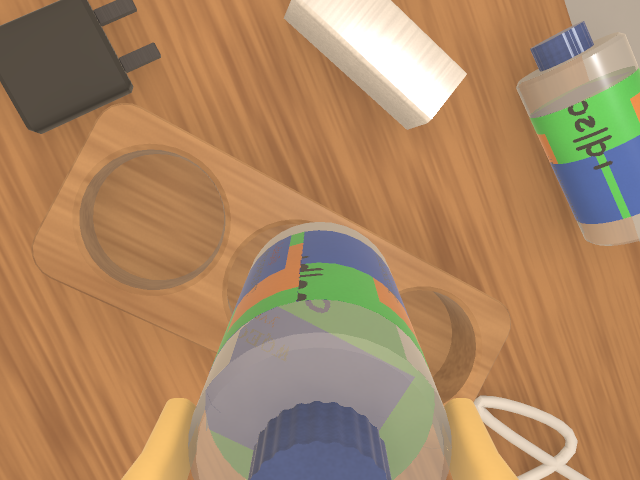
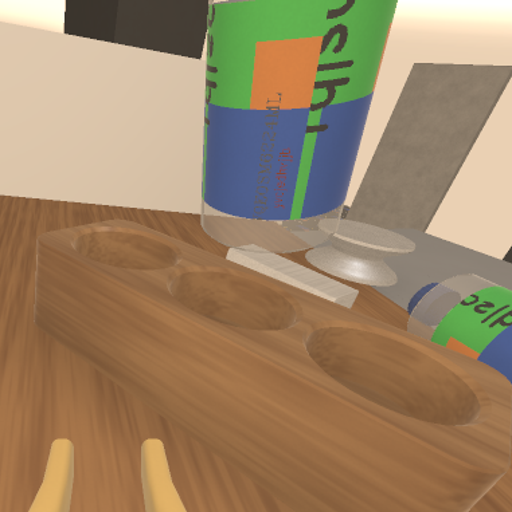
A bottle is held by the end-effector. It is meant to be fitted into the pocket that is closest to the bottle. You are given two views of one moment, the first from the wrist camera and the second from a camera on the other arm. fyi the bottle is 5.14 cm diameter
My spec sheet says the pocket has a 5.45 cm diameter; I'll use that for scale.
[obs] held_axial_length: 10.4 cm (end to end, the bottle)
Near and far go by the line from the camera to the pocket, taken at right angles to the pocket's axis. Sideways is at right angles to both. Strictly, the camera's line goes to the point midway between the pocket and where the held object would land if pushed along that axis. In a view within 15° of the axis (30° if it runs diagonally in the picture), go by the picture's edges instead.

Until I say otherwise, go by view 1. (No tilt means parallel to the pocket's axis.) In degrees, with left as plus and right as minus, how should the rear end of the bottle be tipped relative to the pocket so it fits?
-11°
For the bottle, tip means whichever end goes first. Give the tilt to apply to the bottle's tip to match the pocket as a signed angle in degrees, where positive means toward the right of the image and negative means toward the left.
-11°
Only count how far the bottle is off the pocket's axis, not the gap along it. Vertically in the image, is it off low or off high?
High
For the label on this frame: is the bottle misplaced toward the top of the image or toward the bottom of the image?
Top
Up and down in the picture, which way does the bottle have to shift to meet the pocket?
Down
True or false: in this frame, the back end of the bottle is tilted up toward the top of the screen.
False
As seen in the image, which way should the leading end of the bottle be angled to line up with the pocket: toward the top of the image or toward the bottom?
bottom
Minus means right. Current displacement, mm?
-4.4 mm
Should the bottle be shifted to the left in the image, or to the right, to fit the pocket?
It should be shifted to the left.
